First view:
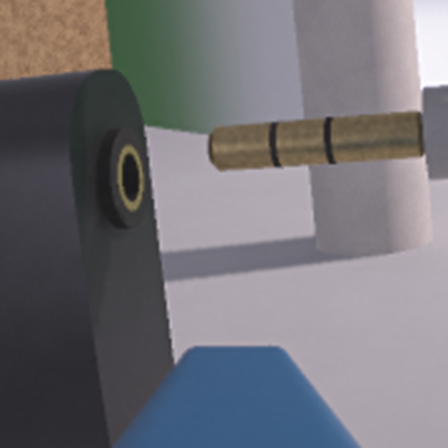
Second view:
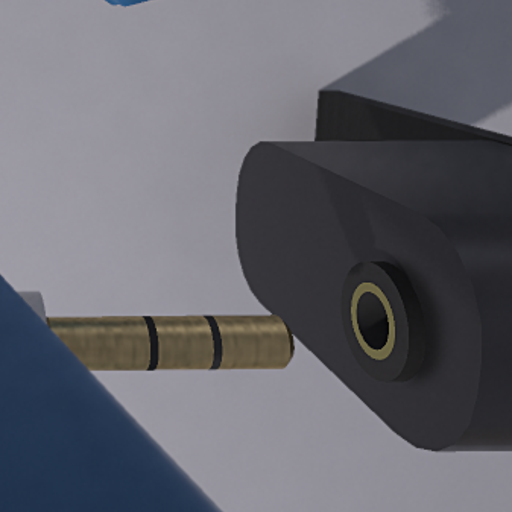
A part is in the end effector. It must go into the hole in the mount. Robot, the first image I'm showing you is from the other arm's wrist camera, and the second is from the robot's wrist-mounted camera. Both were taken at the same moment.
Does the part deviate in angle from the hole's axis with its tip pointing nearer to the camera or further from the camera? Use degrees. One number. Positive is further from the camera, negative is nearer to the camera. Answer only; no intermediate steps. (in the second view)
0

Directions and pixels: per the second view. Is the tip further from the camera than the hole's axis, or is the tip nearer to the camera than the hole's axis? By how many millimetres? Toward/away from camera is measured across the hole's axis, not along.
2.3 mm nearer

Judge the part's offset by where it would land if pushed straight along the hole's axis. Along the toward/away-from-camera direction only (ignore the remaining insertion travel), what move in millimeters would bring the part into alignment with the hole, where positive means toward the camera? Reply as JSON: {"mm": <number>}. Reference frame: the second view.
{"mm": -2.3}
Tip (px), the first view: (212, 149)
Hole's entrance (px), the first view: (130, 177)
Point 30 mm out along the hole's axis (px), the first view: (337, 163)
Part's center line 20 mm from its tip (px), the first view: (353, 138)
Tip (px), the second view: (285, 341)
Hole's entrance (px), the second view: (372, 320)
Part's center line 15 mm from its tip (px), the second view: (163, 342)
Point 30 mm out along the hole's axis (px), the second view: (134, 322)
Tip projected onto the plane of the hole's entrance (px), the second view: (386, 340)
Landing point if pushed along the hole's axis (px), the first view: (131, 155)

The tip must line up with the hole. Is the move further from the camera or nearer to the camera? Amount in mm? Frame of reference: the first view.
0.8 mm nearer
